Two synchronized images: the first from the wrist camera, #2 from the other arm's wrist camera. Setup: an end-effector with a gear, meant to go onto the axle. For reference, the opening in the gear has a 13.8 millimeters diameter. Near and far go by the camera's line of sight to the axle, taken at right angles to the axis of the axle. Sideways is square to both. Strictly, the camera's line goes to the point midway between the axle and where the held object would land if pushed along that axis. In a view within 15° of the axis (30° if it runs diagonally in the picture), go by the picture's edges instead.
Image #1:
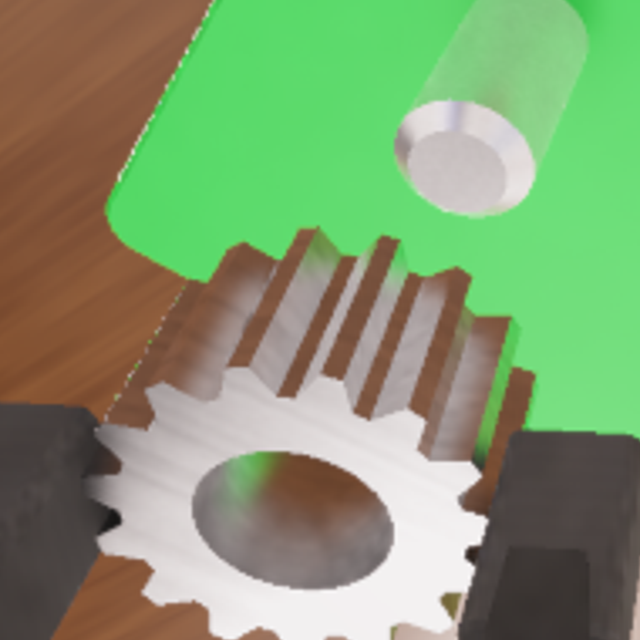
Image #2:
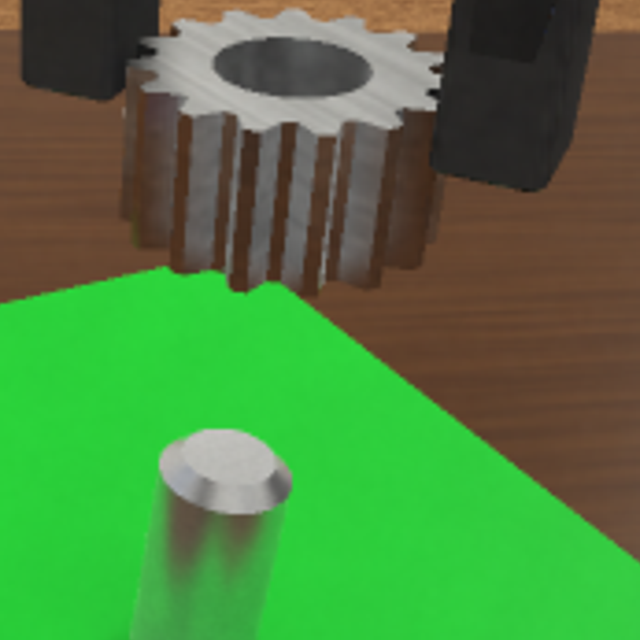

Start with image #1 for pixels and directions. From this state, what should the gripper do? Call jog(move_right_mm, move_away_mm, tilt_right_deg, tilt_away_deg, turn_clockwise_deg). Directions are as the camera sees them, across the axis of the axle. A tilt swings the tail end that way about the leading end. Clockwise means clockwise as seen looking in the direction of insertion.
jog(0.0, 0.0, -4, 3, 0)
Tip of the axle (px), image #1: (457, 172)
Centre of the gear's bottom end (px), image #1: (354, 373)
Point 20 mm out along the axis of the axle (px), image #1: (385, 314)
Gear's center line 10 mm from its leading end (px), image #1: (315, 470)
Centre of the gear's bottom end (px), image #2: (276, 219)
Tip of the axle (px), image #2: (229, 456)
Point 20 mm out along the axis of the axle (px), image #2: (263, 285)
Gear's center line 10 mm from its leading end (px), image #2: (286, 118)
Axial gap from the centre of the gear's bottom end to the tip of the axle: 2.70 cm
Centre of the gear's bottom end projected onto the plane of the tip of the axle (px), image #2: (229, 456)
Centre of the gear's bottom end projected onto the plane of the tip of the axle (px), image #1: (457, 172)
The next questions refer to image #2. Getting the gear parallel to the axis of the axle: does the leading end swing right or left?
Left
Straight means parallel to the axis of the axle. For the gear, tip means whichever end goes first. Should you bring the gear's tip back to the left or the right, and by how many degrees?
The left, 5°
